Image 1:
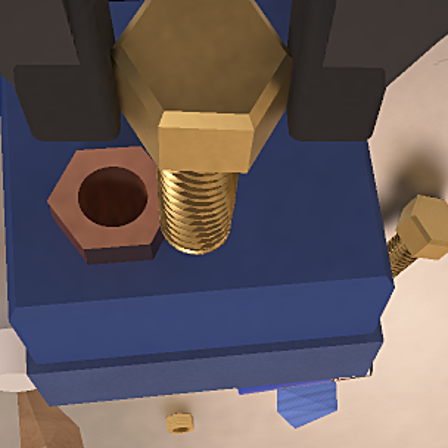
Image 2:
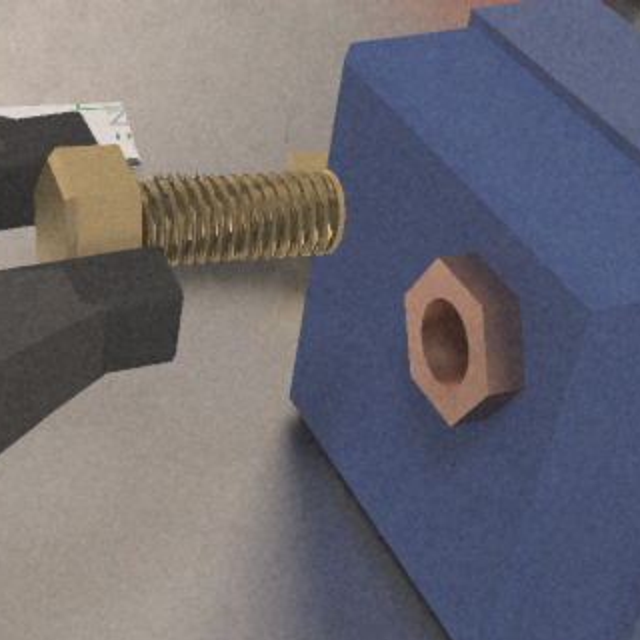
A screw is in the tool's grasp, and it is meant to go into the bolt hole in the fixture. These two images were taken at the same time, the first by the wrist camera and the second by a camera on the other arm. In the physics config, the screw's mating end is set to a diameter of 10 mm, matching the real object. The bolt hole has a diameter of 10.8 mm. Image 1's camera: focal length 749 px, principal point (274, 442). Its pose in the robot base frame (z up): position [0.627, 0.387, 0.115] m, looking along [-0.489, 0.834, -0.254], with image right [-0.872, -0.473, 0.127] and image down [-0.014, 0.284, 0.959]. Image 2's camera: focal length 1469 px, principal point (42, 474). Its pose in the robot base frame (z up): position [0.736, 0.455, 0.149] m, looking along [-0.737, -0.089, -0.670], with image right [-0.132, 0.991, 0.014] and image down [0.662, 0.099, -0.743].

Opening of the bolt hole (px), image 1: (112, 196)
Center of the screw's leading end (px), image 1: (195, 223)
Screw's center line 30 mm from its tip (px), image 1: (203, 73)
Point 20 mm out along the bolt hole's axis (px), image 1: (91, 107)
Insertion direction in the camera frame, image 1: [-0.07, 0.26, 0.96]
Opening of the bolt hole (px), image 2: (444, 343)
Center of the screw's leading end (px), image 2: (328, 211)
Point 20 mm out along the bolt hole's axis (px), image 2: (288, 372)
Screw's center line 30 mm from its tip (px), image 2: (78, 229)
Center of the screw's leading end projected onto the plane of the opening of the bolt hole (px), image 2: (416, 197)
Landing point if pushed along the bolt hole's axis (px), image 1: (197, 263)
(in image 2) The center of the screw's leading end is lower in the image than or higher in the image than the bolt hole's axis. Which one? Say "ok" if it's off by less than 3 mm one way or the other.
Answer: Higher
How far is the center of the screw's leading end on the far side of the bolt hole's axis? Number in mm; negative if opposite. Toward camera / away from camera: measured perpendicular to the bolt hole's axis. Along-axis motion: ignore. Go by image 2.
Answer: +1.5
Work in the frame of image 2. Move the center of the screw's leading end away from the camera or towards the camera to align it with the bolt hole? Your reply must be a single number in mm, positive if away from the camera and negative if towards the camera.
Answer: -1.5
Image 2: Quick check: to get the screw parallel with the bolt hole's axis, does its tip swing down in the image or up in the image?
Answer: Up
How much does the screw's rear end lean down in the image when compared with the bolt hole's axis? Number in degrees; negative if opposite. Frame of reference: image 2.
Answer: -5
